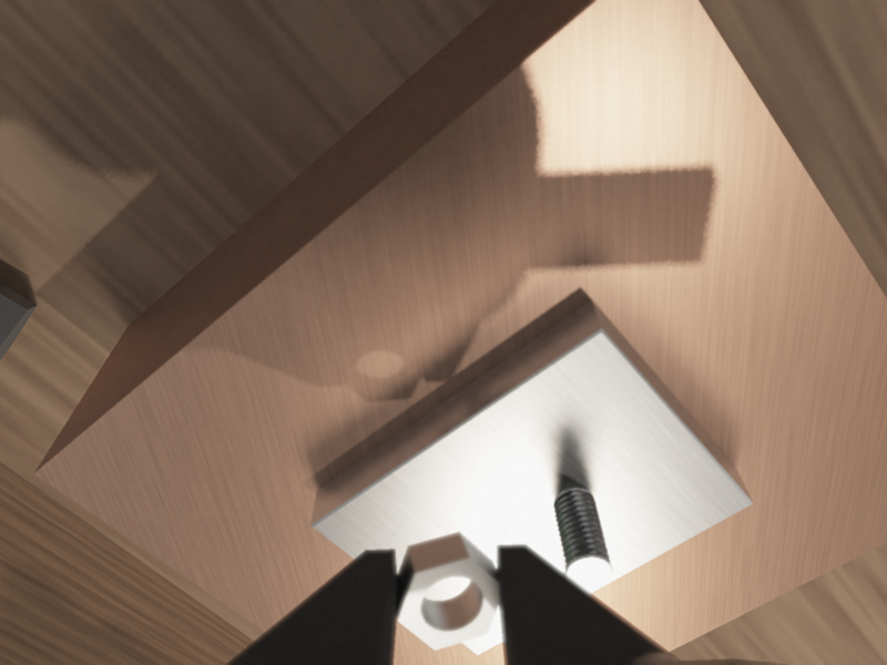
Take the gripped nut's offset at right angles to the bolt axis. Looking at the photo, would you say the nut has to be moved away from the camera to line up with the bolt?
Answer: Yes
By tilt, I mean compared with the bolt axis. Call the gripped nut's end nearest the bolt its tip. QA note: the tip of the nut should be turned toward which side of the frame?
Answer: Right
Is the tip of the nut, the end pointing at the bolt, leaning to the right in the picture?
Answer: No
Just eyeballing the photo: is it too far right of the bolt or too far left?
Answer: It's too far left.
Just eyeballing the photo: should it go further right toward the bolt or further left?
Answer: It should go further right.
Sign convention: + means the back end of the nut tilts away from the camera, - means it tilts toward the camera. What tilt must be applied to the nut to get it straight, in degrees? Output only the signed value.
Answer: +10.6
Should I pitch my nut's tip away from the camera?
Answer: No.
